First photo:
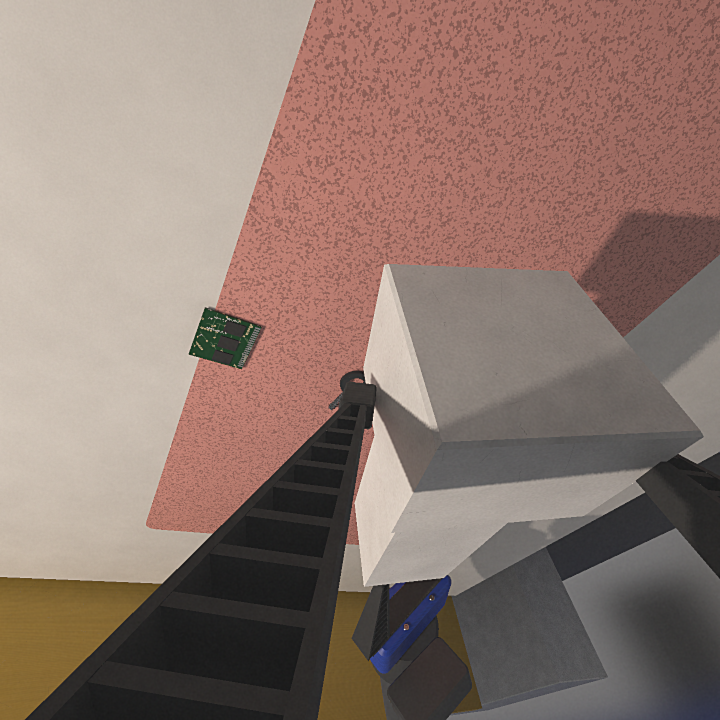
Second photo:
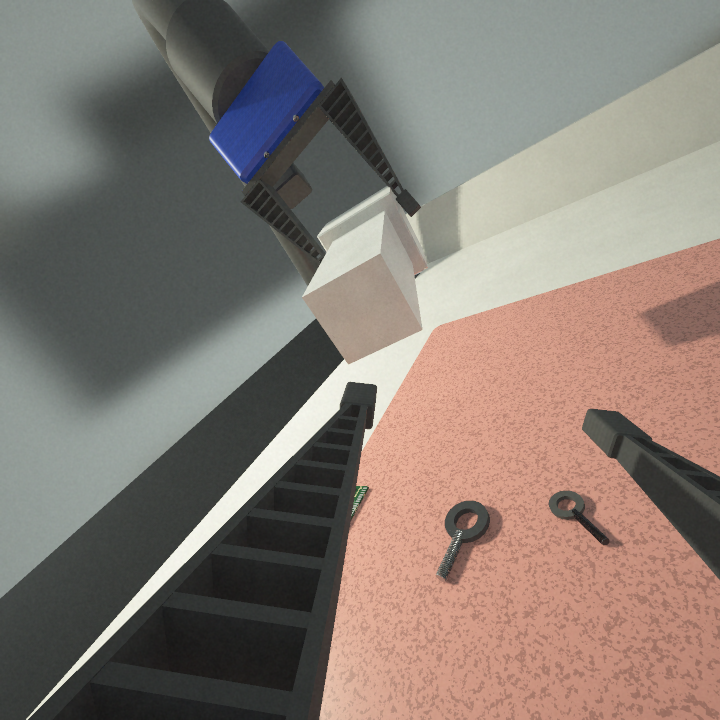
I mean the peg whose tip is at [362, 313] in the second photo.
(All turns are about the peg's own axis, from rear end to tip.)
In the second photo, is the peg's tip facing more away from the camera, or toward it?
Toward
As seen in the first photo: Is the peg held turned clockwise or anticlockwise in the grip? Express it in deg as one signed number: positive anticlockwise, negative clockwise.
14
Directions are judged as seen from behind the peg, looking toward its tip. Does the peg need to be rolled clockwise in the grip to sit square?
Yes
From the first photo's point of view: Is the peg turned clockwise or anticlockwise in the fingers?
Anticlockwise
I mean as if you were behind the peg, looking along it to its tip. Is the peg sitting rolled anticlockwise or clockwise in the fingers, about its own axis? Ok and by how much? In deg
14° anticlockwise
